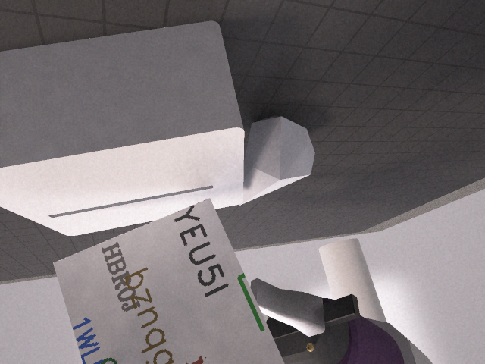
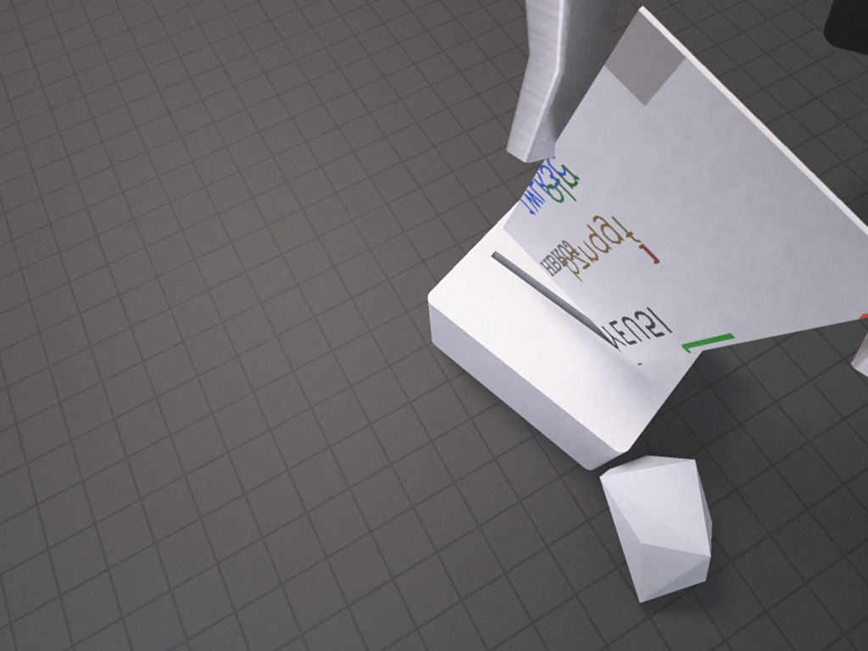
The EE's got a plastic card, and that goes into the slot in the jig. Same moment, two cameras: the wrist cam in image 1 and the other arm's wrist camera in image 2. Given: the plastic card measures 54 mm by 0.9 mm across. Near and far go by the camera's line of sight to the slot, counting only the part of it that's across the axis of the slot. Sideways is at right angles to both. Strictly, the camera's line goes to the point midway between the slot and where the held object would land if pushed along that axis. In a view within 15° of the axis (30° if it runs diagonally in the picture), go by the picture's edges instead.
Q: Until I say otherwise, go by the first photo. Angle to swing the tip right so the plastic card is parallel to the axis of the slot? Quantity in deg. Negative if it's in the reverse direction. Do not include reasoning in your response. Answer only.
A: 15
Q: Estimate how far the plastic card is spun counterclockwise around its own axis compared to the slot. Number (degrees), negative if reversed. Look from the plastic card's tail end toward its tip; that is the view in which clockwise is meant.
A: -5
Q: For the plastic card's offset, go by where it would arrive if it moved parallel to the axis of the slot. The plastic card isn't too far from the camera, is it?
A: Yes, it is.
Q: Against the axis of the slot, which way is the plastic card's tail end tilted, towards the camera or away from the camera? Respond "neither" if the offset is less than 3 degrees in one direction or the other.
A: neither
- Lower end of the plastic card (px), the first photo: (136, 228)
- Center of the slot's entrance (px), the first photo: (133, 201)
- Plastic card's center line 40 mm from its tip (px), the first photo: (180, 346)
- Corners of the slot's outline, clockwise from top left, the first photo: (47, 215), (212, 185), (213, 188), (52, 217)
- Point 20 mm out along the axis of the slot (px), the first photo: (137, 259)
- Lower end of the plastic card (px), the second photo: (568, 294)
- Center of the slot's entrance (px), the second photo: (564, 305)
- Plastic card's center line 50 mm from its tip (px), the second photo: (652, 238)
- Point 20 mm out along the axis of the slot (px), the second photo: (578, 274)
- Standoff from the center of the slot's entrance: 9.4 mm
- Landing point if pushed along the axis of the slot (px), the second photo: (562, 307)
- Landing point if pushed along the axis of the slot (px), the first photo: (134, 202)
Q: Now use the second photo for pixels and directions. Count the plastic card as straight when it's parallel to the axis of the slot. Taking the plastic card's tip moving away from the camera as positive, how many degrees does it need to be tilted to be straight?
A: -9°
